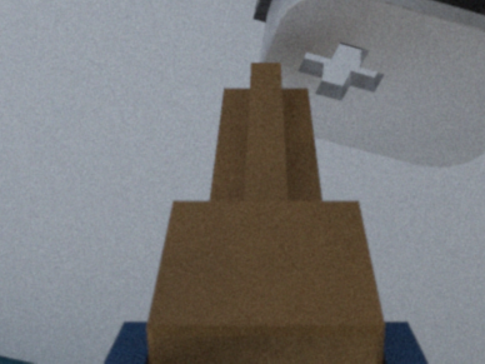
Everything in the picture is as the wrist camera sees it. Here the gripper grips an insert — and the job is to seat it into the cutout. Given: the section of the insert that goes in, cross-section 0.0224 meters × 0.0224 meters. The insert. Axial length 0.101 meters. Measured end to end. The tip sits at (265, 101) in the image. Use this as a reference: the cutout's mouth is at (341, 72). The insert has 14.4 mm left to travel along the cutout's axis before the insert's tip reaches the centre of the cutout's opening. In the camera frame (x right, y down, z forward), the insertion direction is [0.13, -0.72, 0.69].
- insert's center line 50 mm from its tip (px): (265, 208)
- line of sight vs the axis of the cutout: 47°
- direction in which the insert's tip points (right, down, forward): [0.00, -0.38, 0.93]
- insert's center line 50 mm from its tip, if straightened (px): (237, 274)
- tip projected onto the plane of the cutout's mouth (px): (272, 62)

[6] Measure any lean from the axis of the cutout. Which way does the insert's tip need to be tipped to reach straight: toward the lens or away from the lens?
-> Toward the lens, by 25°.

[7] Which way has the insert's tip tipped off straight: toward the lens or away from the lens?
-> Away from the lens, by 25°.

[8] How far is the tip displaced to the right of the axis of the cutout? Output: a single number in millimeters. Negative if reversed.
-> -19.5

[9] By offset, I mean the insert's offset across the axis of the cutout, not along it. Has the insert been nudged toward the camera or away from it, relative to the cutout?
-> Toward it

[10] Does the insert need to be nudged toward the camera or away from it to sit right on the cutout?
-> Away from it

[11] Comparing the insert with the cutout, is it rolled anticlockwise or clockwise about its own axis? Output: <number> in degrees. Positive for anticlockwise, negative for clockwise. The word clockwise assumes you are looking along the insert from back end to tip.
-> +16

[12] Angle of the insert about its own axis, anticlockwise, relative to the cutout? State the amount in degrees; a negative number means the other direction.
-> +16
